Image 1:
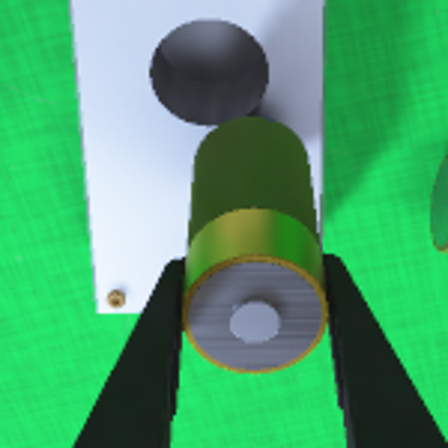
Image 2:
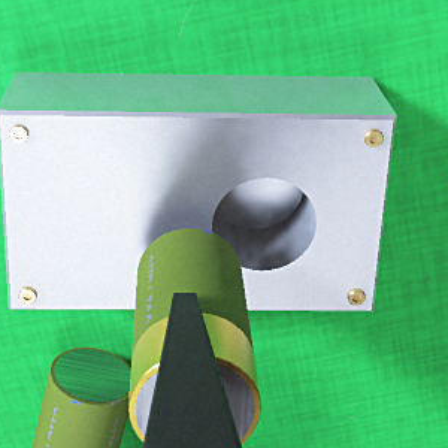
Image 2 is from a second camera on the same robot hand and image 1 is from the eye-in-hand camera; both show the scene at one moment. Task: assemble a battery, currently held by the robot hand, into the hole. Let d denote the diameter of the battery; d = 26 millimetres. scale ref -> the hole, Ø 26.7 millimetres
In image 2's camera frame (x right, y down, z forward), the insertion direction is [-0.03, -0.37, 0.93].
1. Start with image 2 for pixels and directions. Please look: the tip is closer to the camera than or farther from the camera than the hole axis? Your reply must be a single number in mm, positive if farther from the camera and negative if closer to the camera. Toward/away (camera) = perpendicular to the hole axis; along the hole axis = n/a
6
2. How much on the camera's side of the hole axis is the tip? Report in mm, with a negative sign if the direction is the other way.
-6
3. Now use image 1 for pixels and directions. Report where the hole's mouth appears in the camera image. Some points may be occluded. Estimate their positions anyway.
[209, 73]
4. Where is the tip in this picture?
[251, 166]
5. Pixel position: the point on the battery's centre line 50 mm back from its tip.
[255, 317]
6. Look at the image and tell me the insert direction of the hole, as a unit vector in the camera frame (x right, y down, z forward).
[-0.03, -0.37, 0.93]
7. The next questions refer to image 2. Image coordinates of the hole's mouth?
[264, 225]
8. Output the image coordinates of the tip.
[189, 273]
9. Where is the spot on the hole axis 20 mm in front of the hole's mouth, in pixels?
[273, 266]
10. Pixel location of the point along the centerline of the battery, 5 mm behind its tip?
[189, 284]
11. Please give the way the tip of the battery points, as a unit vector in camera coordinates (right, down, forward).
[-0.03, -0.37, 0.93]
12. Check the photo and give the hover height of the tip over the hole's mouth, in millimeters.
9 mm
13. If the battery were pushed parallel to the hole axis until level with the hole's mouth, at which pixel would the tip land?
[188, 255]
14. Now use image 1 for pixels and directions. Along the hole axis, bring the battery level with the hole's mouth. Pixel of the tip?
[251, 147]
